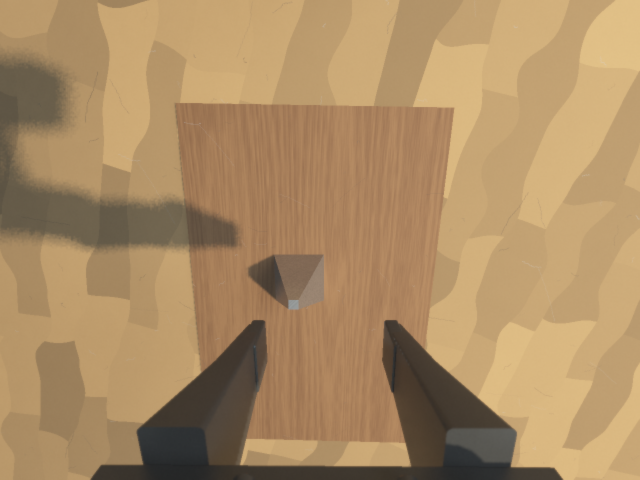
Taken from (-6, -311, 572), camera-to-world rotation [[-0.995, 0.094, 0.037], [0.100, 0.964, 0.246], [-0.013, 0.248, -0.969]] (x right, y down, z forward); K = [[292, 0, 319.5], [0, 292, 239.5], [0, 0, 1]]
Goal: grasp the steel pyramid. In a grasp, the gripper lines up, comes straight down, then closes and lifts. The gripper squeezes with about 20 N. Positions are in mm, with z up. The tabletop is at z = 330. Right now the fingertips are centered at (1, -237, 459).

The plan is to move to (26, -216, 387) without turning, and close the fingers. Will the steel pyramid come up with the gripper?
No
